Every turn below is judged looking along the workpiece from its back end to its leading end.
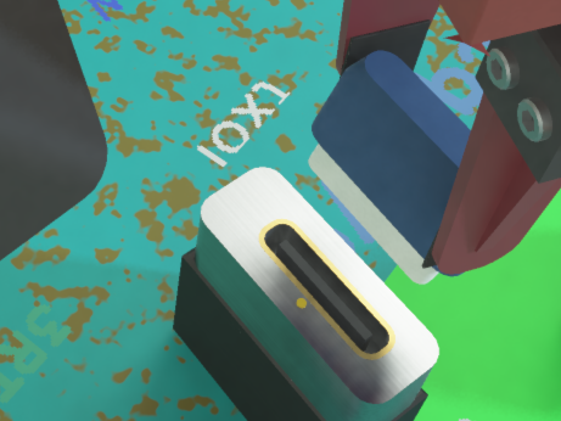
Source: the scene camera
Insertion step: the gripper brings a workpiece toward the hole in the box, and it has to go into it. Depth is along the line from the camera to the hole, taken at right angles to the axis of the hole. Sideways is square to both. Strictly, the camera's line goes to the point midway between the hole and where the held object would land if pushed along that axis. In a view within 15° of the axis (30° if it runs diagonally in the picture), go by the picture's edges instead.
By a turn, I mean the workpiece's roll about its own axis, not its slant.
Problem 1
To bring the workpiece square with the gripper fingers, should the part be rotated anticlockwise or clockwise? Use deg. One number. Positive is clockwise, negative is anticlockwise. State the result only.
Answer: 21
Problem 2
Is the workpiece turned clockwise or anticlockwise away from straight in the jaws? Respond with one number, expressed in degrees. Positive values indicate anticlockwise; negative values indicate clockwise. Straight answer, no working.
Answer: 21
